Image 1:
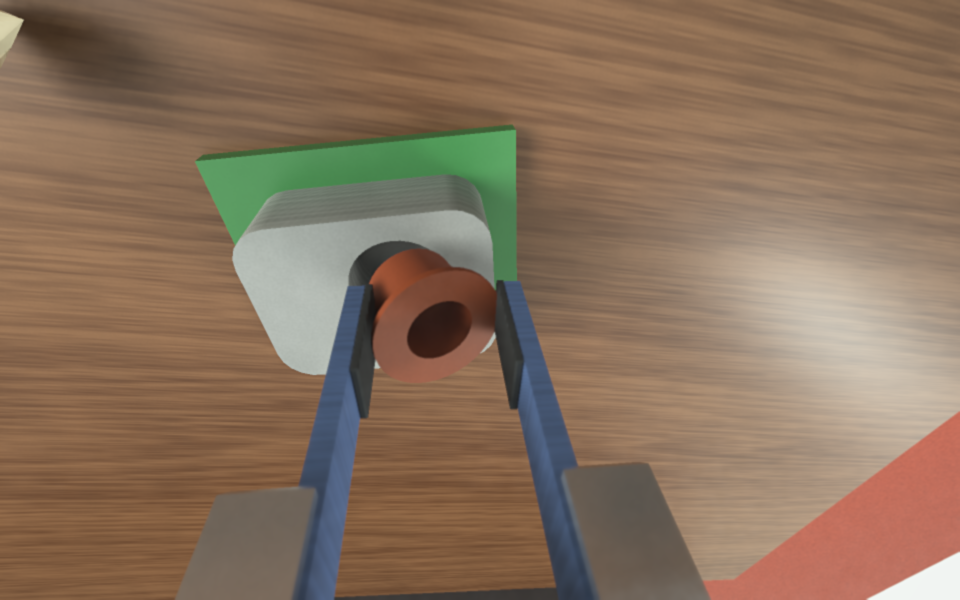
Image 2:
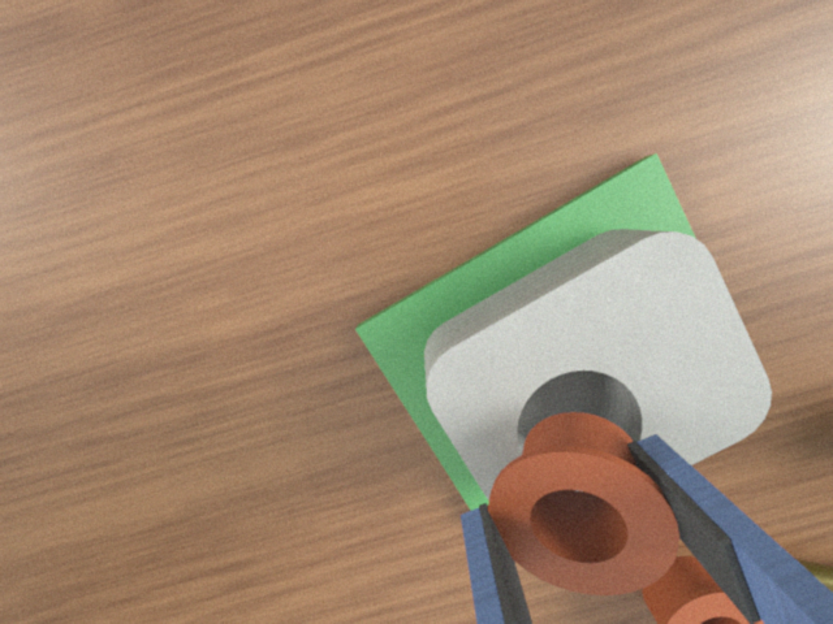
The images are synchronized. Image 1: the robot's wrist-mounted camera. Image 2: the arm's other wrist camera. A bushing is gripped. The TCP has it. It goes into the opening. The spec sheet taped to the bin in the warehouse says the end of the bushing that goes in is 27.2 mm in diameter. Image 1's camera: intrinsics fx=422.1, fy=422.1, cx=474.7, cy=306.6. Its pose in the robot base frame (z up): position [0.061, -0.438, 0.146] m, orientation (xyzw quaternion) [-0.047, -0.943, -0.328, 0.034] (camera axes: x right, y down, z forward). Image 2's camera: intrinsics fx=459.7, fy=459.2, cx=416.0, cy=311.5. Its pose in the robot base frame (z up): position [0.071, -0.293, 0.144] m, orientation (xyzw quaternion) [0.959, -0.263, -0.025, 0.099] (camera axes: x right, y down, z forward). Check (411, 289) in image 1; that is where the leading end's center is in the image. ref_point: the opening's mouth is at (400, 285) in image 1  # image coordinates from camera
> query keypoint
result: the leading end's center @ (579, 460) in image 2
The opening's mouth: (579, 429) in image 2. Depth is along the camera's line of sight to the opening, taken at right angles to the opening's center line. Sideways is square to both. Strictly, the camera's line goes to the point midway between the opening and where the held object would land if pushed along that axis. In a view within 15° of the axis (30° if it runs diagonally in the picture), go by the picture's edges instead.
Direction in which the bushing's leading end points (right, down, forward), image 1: [-0.46, -0.55, 0.70]
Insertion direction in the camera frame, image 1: [-0.09, -0.62, 0.78]
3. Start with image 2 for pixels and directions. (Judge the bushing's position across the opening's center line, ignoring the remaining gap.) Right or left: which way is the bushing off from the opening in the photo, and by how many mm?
Left, 4.5 mm
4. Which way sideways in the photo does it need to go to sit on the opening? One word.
right
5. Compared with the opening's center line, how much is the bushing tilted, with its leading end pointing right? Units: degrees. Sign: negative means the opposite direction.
22
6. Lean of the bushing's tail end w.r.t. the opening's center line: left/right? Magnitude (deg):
Left, 22°
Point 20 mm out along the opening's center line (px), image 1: (397, 326)
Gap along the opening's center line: 6.9 mm
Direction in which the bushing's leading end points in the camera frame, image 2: [0.33, -0.36, 0.87]
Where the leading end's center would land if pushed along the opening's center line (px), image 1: (412, 276)
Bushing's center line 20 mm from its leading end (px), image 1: (438, 327)
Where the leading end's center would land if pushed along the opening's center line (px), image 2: (570, 446)
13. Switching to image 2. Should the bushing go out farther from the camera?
No
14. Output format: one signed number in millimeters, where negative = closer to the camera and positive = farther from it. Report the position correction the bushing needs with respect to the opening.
-2.5
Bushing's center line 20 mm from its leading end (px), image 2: (577, 521)
